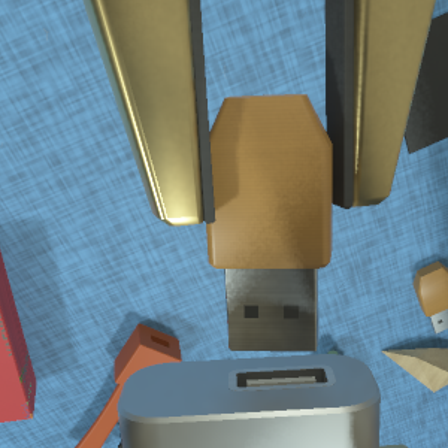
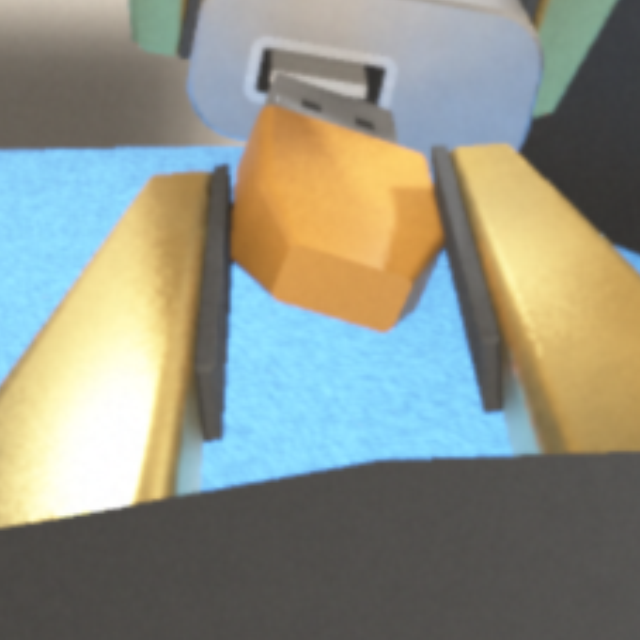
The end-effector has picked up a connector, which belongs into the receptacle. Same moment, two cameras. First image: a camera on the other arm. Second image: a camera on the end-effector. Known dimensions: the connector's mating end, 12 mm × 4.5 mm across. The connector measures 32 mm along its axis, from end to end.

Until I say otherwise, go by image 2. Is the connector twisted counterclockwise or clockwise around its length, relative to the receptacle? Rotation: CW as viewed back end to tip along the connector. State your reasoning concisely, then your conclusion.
Across its tip, its midline runs from (268, 91) to (384, 130)
Matched to the receptacle, that would run from (265, 100) to (387, 121)
So it's rolled about 10° clockwise
Answer: clockwise
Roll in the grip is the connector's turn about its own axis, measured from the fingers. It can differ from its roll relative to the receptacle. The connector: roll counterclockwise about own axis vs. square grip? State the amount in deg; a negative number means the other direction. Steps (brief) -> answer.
Across its tip, its midline runs from (268, 91) to (384, 130)
Square in the fingers, that would run from (264, 116) to (388, 105)
So it's rolled about 25° clockwise
Answer: -25
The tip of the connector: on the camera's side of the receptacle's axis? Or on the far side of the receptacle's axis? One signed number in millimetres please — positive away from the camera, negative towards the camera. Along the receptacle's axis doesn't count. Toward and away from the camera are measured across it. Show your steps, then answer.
Image 2: tip at (326, 111), receptacle at (320, 79)
Image 1: tip at (274, 345), receptacle at (281, 377)
Let g be the gap along the axis, d the offset away from image 2's camera, and s the offset to the right in image 2
s ≈ 0.3 mm
In image 2 it looks 3.1 mm out along the axis: 0.38 g + 0.92 d = 3.1
In image 1 it looks 4.4 mm out along the axis: 0.91 g + 0.39 d - 0.14 s = 4.4
Solving: g = 4.2 mm, d = 1.6 mm
Answer: 1.6
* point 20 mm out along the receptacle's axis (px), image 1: (276, 234)
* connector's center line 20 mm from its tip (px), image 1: (269, 199)
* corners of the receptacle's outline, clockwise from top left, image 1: (236, 373), (323, 368), (328, 382), (236, 388)
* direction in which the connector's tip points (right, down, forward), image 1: [0.04, 0.92, 0.39]
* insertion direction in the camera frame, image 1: [0.04, 0.92, 0.39]
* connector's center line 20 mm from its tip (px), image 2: (335, 209)
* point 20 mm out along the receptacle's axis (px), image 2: (328, 169)
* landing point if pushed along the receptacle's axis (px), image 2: (325, 93)
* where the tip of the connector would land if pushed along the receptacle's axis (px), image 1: (275, 373)
